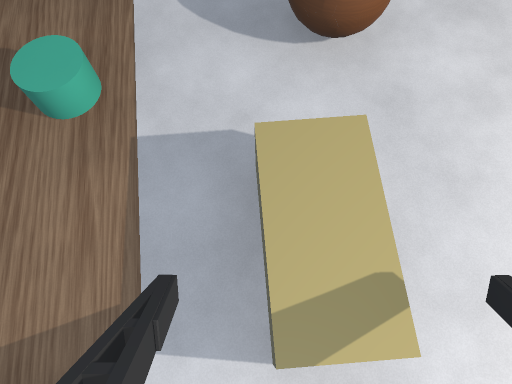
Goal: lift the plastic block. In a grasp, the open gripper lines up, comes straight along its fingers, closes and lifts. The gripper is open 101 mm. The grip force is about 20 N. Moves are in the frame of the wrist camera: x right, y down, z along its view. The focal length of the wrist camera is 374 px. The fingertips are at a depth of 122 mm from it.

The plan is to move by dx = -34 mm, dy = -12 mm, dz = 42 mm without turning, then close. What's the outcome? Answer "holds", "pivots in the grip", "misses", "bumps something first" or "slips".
bumps something first

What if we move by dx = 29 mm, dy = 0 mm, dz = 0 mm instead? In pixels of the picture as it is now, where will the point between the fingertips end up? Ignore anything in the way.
(421, 288)

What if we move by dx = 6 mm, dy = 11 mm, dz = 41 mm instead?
(326, 289)

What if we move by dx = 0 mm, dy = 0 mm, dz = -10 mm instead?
(339, 296)

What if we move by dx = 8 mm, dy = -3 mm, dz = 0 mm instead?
(356, 280)

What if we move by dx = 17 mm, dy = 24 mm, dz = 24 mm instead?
(363, 333)

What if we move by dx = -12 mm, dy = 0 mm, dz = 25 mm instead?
(289, 272)
